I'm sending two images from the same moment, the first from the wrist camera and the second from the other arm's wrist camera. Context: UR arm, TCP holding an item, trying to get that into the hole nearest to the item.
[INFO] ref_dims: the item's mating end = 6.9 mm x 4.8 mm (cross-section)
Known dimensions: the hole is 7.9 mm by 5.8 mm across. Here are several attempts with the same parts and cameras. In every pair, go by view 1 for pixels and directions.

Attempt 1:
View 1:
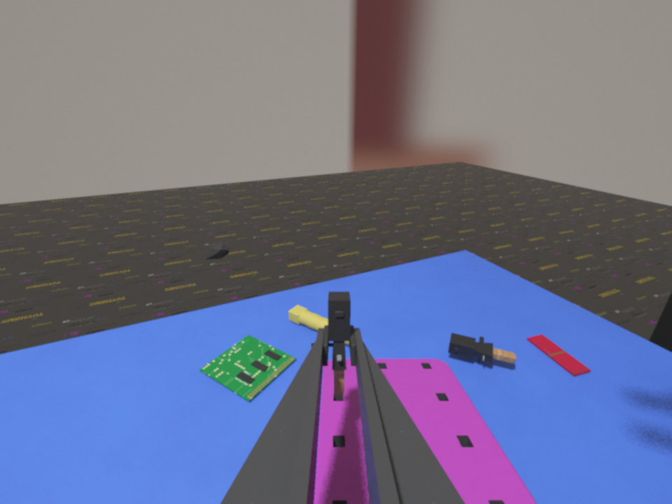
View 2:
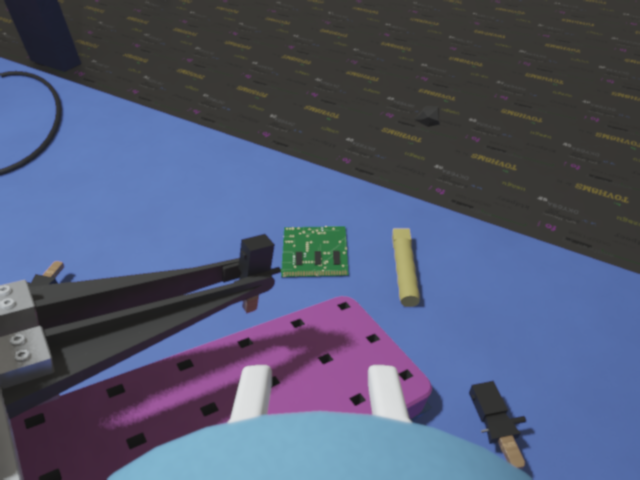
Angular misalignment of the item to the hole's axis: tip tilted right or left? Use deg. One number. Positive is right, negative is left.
0.0

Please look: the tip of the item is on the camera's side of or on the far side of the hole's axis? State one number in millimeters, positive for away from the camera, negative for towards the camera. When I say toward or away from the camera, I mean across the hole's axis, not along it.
0

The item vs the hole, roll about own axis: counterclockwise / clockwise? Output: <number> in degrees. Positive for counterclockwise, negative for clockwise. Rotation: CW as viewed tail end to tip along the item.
0.0

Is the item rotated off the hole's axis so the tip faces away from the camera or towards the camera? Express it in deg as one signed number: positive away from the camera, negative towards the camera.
0.0
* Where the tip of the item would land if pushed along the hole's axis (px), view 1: (338, 441)
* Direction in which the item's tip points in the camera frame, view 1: [0.00, 0.98, 0.18]

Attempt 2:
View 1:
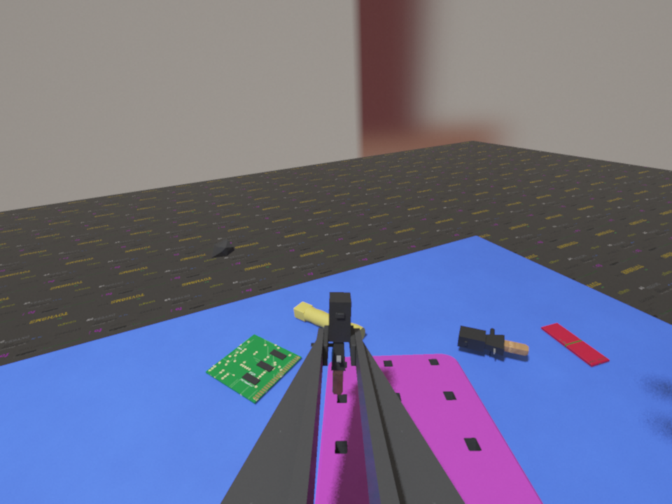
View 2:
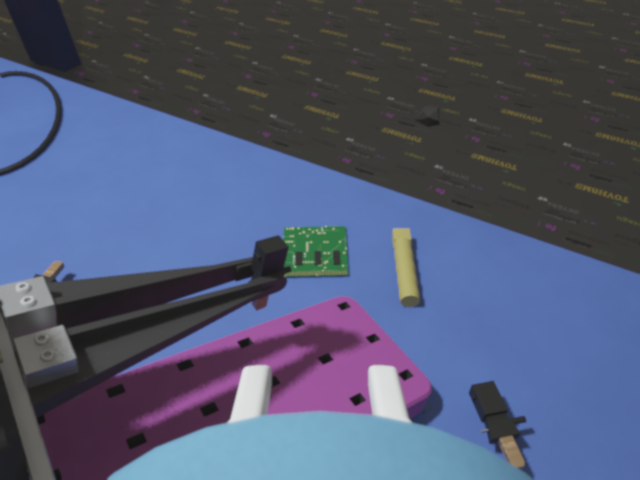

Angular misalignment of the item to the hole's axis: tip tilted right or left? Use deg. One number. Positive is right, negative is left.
-4.5

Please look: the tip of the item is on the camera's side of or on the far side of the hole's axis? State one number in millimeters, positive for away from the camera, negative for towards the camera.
6

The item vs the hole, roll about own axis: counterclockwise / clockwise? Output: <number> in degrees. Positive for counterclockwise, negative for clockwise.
1.8

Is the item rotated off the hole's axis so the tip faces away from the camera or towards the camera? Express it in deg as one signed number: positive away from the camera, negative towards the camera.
0.0
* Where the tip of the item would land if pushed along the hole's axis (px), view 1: (340, 437)
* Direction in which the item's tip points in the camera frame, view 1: [-0.03, 0.98, 0.21]

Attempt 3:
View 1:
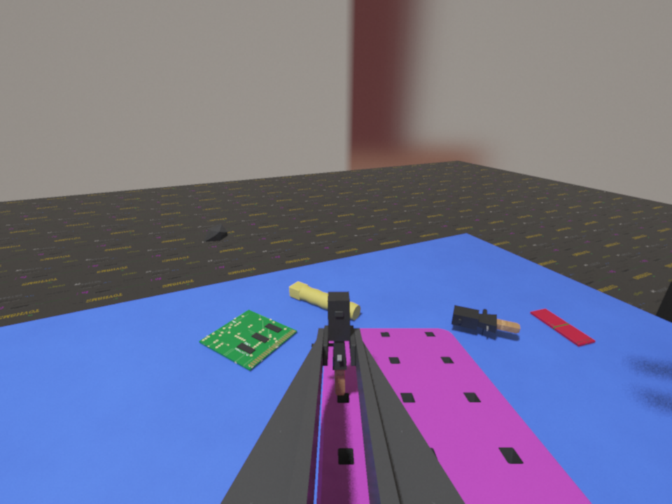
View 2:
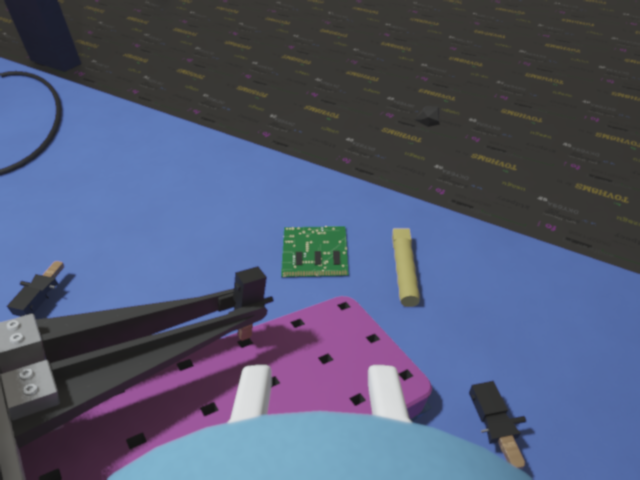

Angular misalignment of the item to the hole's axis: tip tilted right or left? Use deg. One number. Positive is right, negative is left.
0.8

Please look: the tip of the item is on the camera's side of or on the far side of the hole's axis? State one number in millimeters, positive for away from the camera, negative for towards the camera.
0

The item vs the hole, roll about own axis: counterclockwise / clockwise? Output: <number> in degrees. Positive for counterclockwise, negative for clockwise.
-0.4

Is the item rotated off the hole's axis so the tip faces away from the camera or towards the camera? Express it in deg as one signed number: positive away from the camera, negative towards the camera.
0.1
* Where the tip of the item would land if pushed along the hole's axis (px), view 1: (339, 398)
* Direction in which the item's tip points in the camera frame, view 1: [0.01, 0.98, 0.18]

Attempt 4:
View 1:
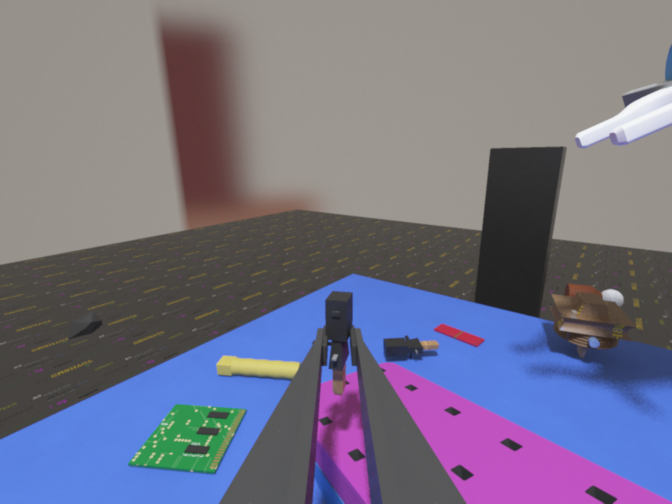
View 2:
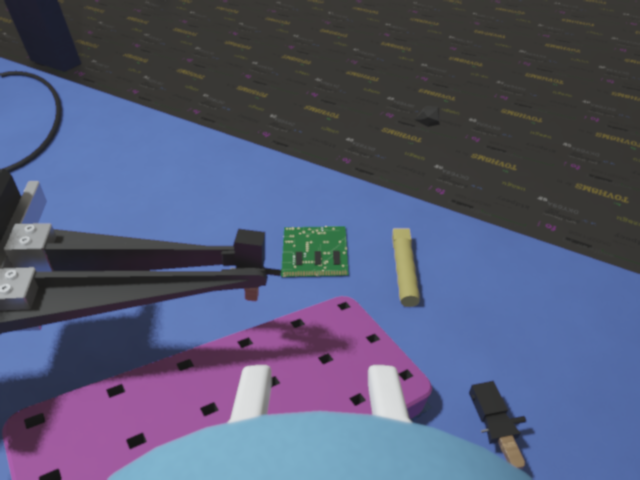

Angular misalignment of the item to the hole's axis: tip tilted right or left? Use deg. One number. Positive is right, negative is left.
-6.8

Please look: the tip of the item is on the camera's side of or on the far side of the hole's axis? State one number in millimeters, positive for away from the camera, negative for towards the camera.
1

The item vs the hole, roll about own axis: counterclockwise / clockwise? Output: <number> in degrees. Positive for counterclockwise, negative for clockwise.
-39.3

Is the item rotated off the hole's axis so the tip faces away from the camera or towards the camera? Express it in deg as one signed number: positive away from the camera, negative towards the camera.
7.1
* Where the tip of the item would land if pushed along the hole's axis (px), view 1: (347, 454)
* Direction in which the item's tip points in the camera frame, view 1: [0.00, 0.98, 0.18]

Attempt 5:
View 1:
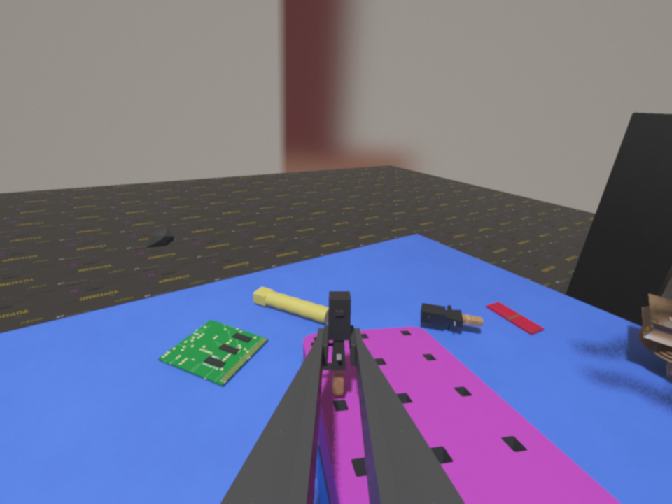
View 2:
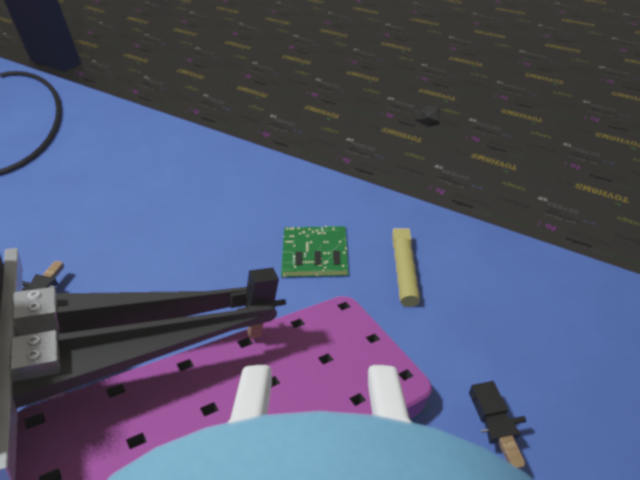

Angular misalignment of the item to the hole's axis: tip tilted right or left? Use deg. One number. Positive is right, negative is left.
-0.5

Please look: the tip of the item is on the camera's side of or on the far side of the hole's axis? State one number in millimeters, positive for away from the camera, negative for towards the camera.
5

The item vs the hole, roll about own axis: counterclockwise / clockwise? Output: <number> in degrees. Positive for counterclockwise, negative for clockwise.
-11.0

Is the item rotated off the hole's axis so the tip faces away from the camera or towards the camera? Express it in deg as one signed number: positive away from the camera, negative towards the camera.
-0.6
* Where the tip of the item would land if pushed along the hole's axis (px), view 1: (337, 398)
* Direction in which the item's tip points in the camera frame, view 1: [-0.02, 0.99, 0.16]
